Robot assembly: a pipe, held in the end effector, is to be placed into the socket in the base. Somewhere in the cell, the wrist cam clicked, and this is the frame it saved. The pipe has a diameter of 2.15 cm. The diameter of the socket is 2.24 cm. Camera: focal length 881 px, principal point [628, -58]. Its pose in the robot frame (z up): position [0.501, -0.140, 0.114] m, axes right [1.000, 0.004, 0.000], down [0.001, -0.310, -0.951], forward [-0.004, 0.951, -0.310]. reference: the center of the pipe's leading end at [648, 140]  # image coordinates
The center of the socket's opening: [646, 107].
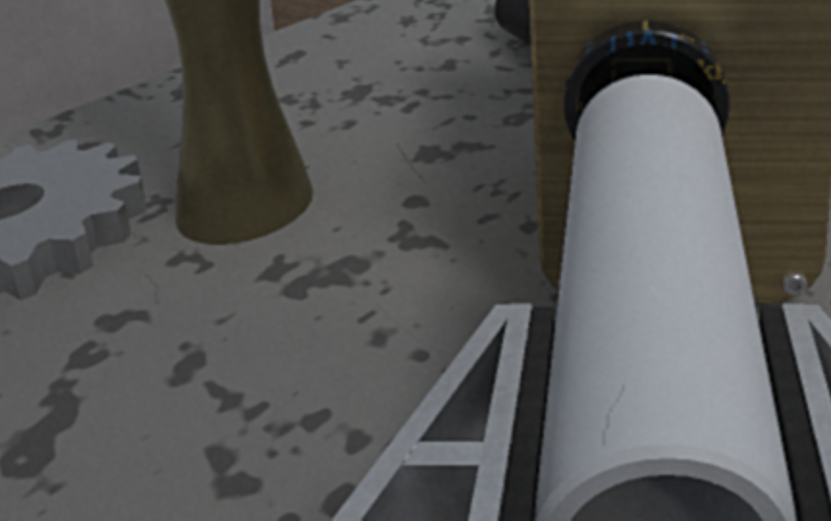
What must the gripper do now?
It's lined up and straight, so guide it straight in.

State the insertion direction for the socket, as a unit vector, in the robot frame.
[0.00, 1.00, 0.00]

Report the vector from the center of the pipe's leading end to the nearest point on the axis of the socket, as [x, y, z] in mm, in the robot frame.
[-0.1, 0.0, -0.3]

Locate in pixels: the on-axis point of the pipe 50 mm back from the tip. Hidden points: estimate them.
[660, 414]

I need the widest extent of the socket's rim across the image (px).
140 px

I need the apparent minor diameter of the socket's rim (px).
124 px

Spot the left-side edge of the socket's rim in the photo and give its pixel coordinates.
[576, 110]

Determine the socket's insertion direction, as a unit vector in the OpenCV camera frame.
[0.00, -0.31, 0.95]

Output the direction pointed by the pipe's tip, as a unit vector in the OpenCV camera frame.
[0.00, -0.30, 0.95]

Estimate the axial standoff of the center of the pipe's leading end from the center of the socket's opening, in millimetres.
10 mm

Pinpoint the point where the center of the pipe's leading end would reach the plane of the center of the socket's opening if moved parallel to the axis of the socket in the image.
[647, 106]

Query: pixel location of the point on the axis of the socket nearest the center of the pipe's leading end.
[647, 142]

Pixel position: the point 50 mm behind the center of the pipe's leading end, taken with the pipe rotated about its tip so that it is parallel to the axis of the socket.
[658, 417]

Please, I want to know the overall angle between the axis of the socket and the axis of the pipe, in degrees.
0.5°
